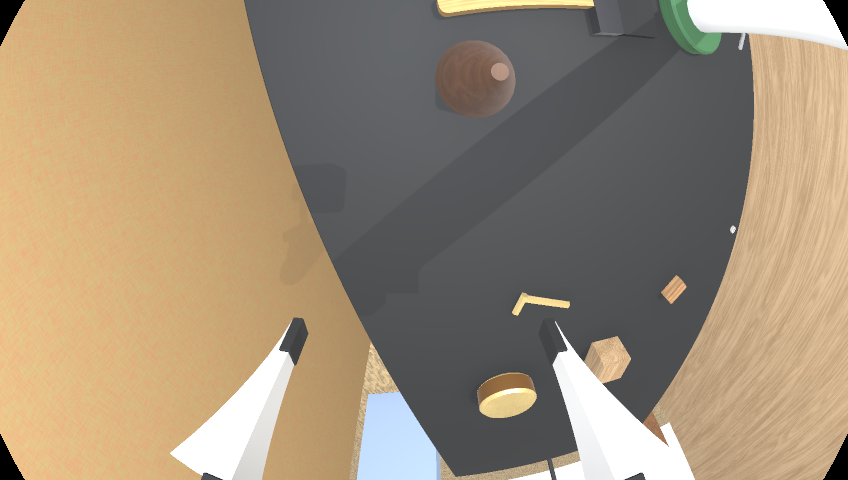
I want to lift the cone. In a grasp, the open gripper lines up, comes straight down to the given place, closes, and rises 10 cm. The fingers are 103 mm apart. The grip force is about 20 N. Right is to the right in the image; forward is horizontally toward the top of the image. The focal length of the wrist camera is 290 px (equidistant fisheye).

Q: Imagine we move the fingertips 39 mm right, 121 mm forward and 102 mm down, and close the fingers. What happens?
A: A finger catches its edge, and pushes it aside.

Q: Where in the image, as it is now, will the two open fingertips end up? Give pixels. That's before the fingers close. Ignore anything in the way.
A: (403, 46) and (562, 60)

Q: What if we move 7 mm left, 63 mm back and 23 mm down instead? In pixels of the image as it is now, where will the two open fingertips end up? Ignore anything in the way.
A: (332, 368) and (494, 370)

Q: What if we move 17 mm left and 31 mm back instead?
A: (293, 365) and (493, 371)

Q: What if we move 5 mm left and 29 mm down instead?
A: (315, 286) and (515, 287)

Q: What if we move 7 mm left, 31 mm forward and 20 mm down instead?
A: (291, 242) and (526, 242)
